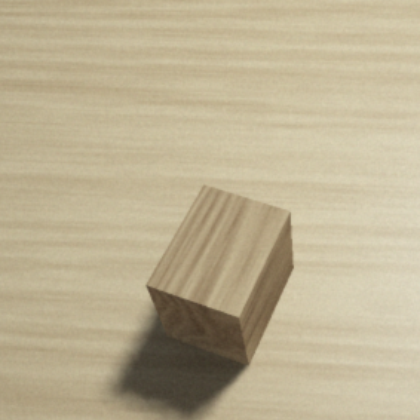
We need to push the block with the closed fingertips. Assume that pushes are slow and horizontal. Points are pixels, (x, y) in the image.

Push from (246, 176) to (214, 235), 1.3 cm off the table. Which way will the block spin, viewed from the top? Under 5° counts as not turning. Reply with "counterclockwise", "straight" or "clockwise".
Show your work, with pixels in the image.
In the image, it goes mostly down.
The center of mass is at (226, 275).
The push's line passes left of the center of mass.
Pushing down, left of the center of mass, turns it counterclockwise.
Answer: counterclockwise
